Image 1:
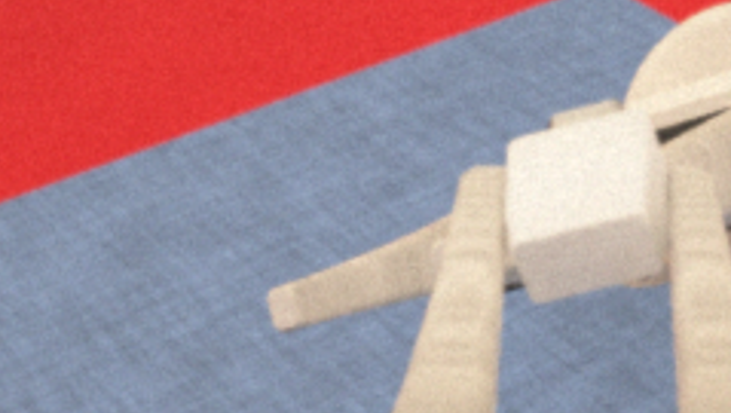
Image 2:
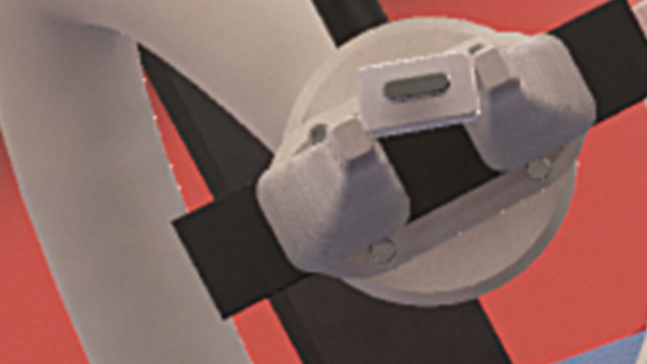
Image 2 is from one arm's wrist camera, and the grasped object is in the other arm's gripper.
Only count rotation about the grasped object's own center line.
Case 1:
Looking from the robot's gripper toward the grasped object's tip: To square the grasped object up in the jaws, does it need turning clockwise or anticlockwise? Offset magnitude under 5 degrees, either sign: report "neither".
clockwise
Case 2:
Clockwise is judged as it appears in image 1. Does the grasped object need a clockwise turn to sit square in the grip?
yes
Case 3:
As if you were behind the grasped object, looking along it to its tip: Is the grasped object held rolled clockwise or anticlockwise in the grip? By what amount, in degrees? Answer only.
18 degrees anticlockwise
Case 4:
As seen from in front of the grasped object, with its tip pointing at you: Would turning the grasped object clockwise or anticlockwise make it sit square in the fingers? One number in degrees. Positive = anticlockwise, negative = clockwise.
18
